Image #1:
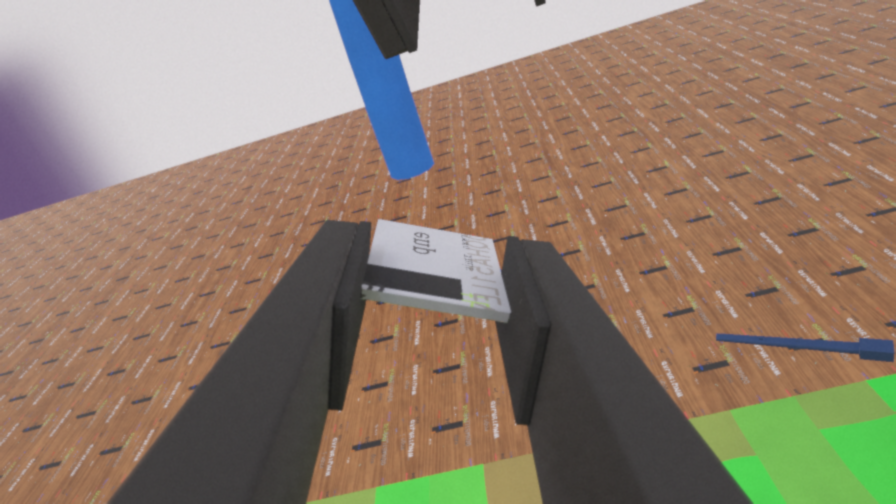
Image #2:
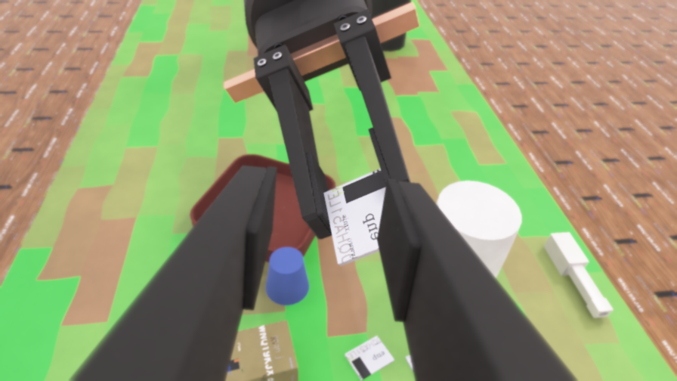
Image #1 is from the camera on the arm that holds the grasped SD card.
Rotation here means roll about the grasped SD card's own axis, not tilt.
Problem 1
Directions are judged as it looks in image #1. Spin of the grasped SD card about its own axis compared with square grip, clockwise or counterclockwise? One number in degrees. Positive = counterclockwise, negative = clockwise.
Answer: -4.6
